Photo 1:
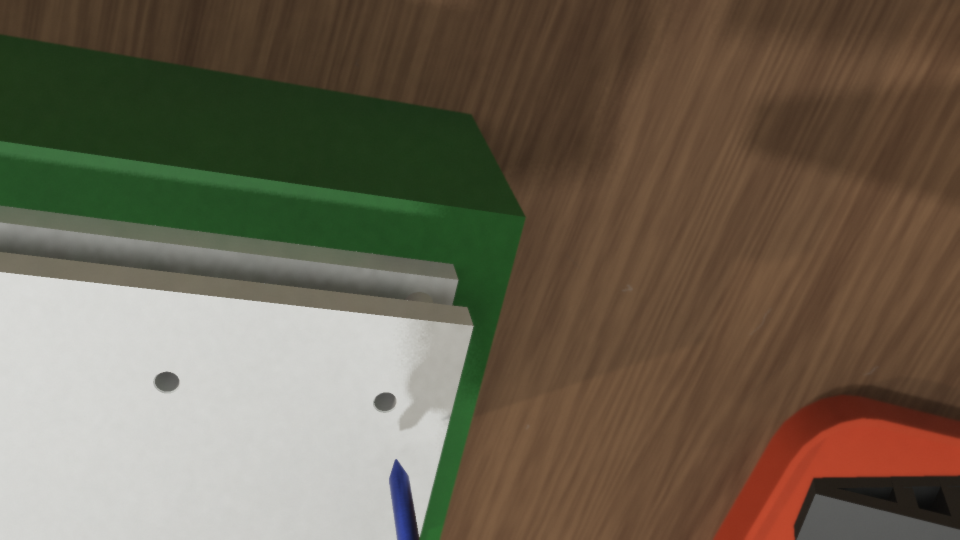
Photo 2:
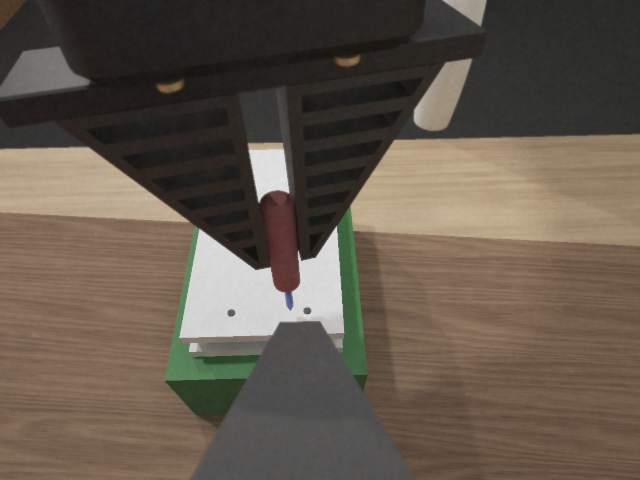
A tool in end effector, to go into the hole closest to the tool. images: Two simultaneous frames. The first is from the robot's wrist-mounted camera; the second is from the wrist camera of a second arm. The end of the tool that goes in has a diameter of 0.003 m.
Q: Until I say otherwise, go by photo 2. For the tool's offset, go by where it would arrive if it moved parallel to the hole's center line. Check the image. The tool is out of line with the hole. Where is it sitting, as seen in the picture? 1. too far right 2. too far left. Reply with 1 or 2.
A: 2
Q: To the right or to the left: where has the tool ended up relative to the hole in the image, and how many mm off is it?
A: To the left, 6.8 mm
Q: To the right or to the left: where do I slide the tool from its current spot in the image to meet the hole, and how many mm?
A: To the right, 6.8 mm
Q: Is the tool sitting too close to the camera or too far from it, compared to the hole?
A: Too close
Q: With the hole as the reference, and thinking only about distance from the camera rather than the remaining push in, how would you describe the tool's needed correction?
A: Further from the camera
